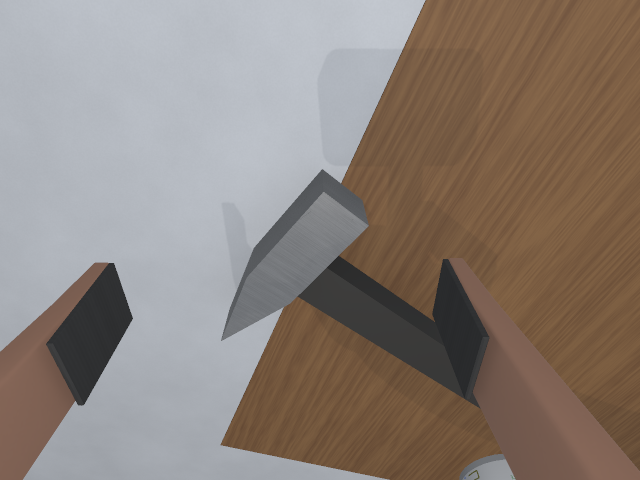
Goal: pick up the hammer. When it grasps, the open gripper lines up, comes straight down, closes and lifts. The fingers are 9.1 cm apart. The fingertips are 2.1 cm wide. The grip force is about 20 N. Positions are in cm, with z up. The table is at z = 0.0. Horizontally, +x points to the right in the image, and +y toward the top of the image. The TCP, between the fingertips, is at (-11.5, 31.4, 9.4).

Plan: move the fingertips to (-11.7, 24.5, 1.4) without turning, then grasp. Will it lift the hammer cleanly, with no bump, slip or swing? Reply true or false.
false

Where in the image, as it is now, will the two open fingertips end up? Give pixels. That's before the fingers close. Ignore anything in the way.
(213, 295) and (375, 293)

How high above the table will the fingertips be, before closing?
1.4 cm
